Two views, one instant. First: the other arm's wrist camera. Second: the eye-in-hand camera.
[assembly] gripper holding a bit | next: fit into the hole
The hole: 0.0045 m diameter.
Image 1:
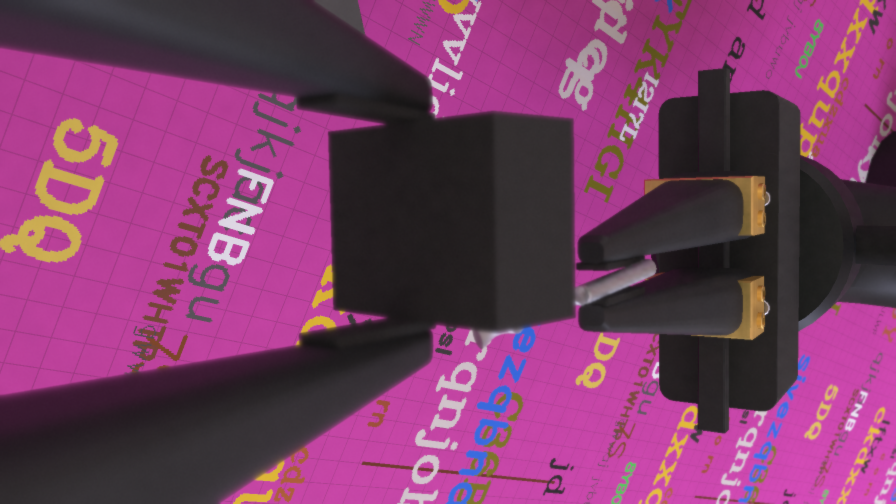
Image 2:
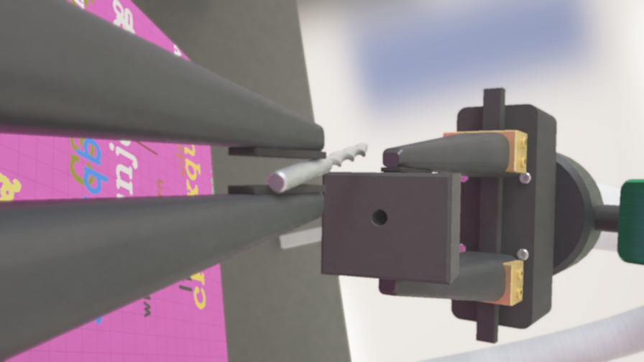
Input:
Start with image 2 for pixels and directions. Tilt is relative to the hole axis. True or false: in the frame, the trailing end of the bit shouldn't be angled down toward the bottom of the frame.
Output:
True
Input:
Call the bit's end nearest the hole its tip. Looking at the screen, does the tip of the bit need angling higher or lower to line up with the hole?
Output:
Lower
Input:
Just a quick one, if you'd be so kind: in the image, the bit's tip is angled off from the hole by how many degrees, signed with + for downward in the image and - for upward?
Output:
-9°
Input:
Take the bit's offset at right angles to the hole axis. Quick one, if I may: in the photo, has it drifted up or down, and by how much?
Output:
Up, 19.5 mm
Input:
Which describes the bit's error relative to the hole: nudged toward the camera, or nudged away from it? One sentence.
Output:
It's nudged away from the camera.
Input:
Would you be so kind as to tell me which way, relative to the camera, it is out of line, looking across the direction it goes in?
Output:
Away from the camera
